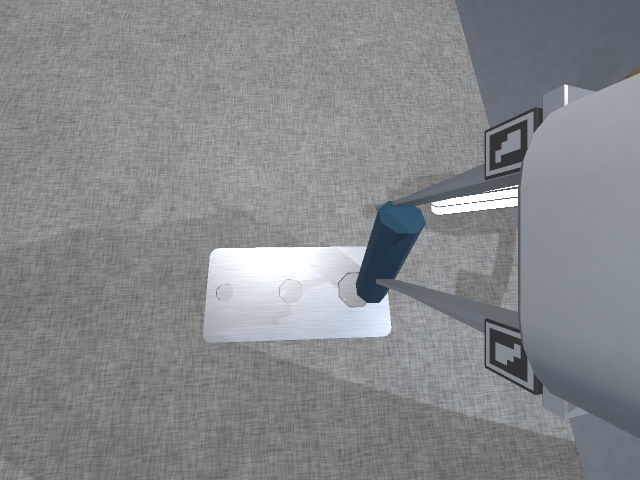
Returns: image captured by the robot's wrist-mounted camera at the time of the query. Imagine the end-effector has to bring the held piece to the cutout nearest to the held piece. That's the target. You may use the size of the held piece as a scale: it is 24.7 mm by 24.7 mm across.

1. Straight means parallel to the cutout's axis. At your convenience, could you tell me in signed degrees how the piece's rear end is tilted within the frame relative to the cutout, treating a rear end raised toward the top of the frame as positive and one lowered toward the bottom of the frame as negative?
+22°
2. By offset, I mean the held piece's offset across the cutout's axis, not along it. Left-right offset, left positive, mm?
-12 mm
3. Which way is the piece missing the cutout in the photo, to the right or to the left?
It's missing it to the right.
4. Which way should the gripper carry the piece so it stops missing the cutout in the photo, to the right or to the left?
It should carry it to the left.
